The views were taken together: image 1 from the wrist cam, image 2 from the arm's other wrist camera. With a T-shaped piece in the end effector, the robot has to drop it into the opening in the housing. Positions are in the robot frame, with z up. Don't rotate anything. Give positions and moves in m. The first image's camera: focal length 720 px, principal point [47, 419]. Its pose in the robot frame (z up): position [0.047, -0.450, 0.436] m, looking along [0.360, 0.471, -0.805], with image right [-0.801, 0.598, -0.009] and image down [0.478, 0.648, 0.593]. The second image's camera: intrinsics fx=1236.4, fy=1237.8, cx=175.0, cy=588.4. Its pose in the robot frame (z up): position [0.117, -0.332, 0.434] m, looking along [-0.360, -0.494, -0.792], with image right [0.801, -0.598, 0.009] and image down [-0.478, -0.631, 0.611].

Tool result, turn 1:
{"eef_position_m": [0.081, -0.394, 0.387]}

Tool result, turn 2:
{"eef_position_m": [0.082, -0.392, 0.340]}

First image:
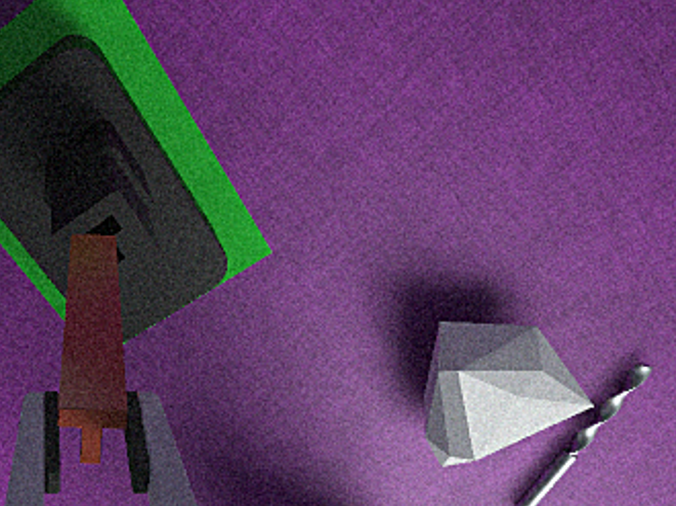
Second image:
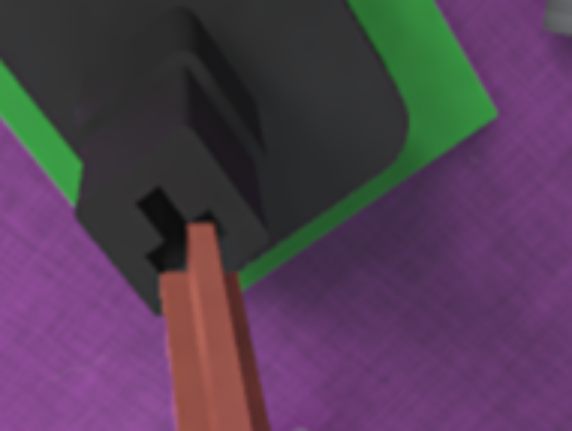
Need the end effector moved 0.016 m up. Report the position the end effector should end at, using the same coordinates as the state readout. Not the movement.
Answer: [0.082, -0.392, 0.356]
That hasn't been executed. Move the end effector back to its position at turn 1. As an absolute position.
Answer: [0.081, -0.394, 0.387]
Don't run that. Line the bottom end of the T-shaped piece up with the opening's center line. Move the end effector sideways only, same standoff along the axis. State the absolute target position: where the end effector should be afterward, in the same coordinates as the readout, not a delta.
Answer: [0.080, -0.389, 0.340]
